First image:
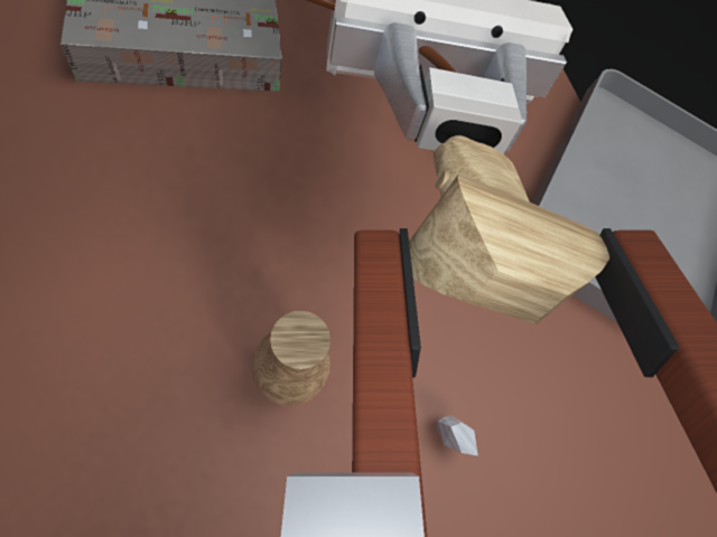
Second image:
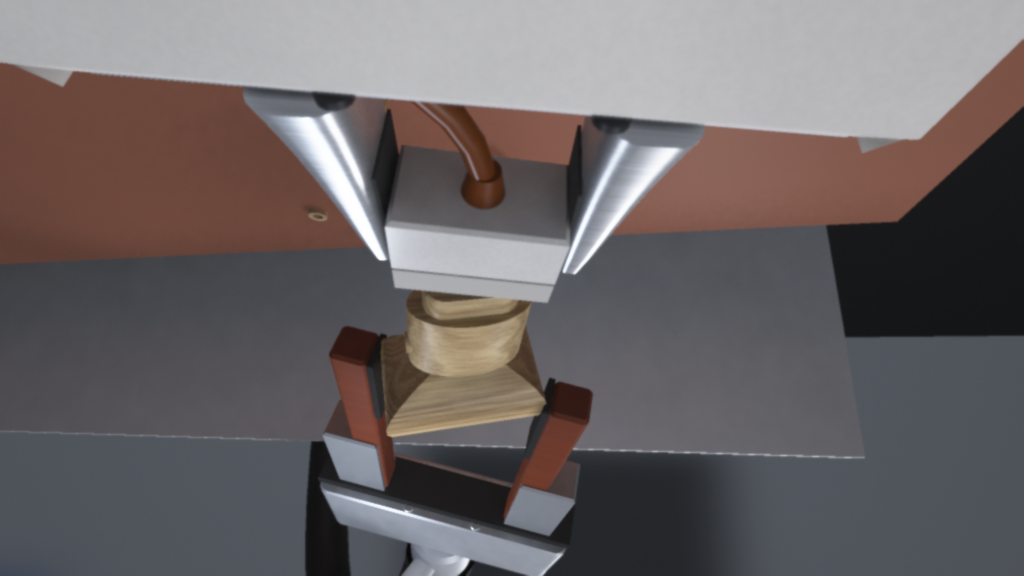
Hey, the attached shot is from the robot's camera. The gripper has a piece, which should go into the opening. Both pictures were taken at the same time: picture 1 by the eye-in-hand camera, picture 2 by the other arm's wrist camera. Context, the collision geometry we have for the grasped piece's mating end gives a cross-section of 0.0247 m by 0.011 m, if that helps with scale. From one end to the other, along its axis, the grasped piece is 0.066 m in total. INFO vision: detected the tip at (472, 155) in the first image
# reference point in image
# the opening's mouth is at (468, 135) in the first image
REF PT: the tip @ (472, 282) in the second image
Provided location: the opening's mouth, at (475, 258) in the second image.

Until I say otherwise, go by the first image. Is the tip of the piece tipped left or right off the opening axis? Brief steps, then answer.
Tip at (472, 155)
50 mm back along its center line: (503, 254)
If it were straight, that would be at (491, 272)
The difference has a component of 13.8 px right
At about 3.66 px/mm, that's 13.8 / 3.66 = 3.8 mm
Its tail end leans asin(3.8 / 50) = 4° that way, so its tip points left
Answer: left
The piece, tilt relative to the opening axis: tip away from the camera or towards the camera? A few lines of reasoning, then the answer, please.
Tip at (472, 155)
50 mm back along its center line: (503, 254)
If it were straight, that would be at (491, 272)
The difference has a component of 14.2 px towards the camera
At about 1.95 px/mm, that's 14.2 / 1.95 = 7.3 mm
Its tail end leans asin(7.3 / 50) = 8° that way, so its tip points away from the camera
Answer: away
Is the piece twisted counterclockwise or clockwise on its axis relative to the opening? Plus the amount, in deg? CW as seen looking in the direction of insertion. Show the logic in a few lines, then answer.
Across its tip, its midline runs from (463, 167) to (480, 144)
Matched to the opening, that would run from (466, 168) to (477, 143)
So it's rolled about 14° clockwise
Answer: clockwise, 14°
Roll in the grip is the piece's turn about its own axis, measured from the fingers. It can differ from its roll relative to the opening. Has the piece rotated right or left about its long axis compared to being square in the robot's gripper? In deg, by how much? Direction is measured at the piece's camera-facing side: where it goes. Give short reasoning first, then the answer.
Across its tip, its midline runs from (463, 167) to (480, 144)
Square in the fingers, that would run from (469, 168) to (474, 142)
So it's rolled about 25° right
Answer: right, 25°
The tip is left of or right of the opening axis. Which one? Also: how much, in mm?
right, 0.1 mm
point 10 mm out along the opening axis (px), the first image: (471, 154)
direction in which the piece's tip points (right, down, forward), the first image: [0.00, -0.72, 0.69]
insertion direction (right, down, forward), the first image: [0.03, -0.82, 0.57]
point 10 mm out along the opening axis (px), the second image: (473, 279)
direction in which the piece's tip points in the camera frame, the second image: [0.13, -0.60, -0.79]
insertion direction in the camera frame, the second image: [0.12, -0.47, -0.88]
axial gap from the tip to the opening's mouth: 11.1 mm
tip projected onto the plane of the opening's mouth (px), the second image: (475, 258)
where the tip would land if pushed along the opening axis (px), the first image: (468, 135)
